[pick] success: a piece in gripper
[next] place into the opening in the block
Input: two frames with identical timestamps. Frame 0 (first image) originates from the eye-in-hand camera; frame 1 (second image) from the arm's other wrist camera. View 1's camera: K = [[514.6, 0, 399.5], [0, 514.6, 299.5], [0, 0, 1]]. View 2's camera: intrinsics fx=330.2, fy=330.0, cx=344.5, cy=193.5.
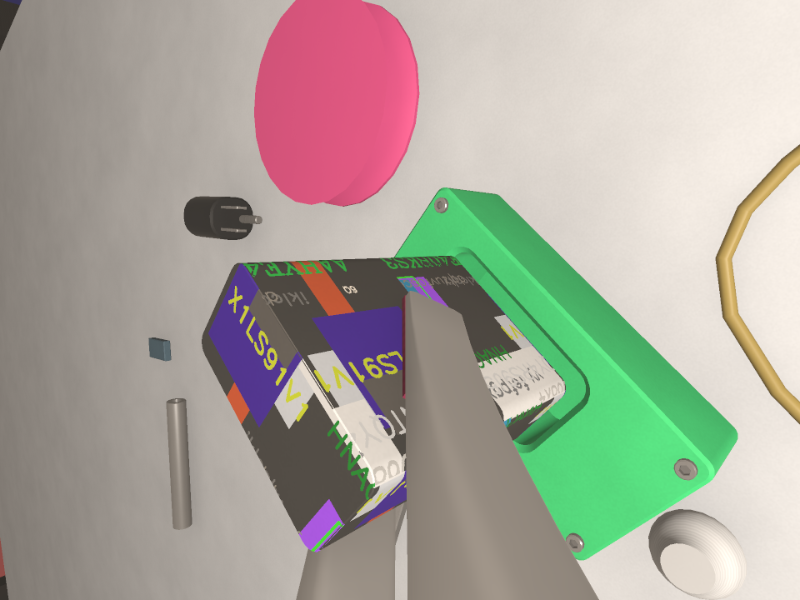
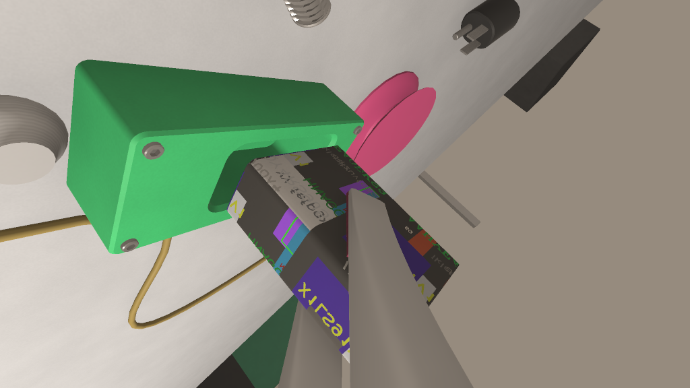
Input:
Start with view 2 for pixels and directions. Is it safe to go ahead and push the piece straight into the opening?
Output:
Yes. It's lined up and straight, so push it straight in.
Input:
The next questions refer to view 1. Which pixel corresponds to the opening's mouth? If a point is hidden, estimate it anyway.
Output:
(488, 346)
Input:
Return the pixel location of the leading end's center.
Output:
(478, 345)
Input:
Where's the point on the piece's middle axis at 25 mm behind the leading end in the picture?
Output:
(430, 358)
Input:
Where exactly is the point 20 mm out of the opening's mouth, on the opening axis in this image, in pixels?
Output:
(453, 357)
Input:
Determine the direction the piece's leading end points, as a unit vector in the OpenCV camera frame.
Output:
[0.67, -0.08, 0.74]
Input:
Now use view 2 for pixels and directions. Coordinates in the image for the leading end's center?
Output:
(288, 175)
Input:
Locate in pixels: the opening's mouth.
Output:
(280, 170)
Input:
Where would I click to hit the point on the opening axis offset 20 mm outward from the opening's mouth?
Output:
(308, 200)
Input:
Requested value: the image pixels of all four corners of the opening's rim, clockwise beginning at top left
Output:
(235, 148), (338, 136), (308, 183), (208, 212)
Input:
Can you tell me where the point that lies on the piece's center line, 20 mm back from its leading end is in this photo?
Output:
(317, 206)
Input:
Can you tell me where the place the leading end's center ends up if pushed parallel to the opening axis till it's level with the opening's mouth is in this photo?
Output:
(283, 169)
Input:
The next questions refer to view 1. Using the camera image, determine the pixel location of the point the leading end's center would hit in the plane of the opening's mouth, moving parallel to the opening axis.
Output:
(485, 343)
